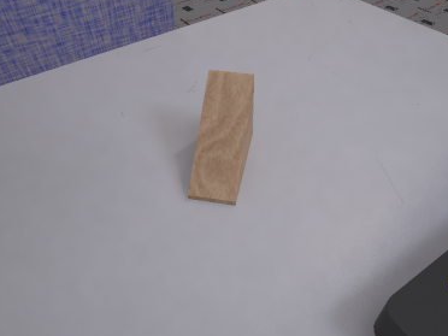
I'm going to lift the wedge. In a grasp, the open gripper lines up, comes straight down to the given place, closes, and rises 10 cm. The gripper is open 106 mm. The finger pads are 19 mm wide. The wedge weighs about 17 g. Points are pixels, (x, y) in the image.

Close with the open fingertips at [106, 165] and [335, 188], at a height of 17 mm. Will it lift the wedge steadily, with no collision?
No.
